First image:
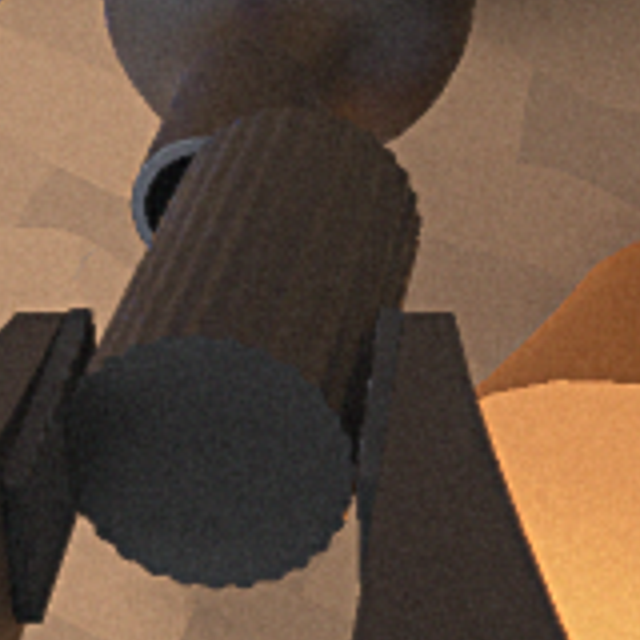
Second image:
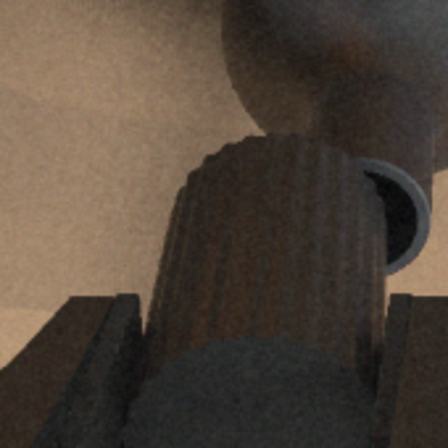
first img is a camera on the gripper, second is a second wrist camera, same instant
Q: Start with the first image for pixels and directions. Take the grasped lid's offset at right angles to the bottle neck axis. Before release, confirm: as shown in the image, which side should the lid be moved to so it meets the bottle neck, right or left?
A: Left
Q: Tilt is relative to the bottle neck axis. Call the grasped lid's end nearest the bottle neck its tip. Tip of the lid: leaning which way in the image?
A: Right
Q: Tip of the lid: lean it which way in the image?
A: Left
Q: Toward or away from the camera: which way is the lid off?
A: Toward the camera
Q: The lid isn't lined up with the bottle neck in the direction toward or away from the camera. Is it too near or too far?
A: Too near
